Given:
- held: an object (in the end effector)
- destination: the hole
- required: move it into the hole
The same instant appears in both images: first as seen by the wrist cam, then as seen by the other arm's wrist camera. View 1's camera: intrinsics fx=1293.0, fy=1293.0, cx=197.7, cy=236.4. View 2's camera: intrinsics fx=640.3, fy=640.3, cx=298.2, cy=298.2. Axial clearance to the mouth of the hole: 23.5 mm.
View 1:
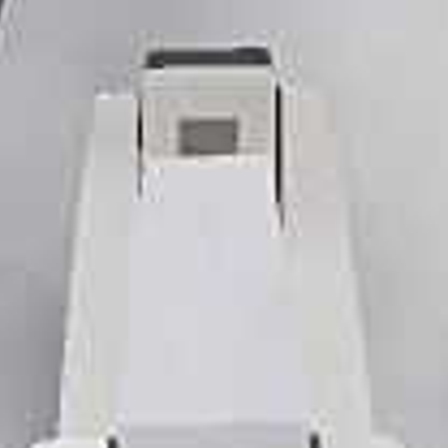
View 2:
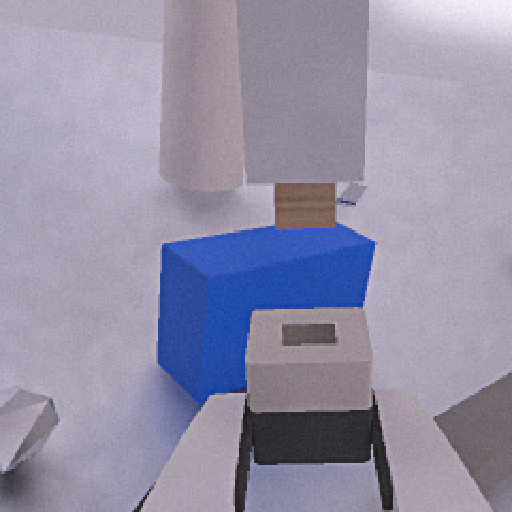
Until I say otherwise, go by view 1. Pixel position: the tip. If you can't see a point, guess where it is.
(208, 187)
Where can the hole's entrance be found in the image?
(209, 140)
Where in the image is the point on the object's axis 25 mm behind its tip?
(209, 252)
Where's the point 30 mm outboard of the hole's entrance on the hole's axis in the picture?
(208, 202)
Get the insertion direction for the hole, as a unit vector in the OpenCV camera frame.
[0.01, -0.39, 0.92]
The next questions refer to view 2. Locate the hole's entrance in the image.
(308, 333)
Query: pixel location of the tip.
(305, 221)
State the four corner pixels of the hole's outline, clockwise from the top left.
(281, 324), (335, 323), (337, 343), (280, 344)
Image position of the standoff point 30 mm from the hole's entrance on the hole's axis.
(304, 185)
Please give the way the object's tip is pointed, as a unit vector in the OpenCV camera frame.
[0.02, 0.88, 0.47]
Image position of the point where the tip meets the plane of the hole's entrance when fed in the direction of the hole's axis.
(308, 333)
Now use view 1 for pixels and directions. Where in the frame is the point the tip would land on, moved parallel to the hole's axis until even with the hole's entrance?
(208, 140)
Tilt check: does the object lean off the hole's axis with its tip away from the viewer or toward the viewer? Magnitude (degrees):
1.0° toward
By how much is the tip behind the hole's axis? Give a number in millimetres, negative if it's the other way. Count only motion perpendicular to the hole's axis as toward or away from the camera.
0.0
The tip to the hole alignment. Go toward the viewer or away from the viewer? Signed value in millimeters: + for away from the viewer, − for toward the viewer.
0.0
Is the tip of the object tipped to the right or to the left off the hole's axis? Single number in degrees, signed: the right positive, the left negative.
-0.8
